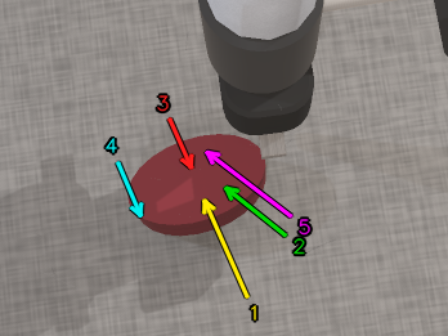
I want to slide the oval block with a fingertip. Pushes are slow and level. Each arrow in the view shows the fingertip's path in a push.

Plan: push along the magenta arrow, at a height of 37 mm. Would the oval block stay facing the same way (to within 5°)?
No
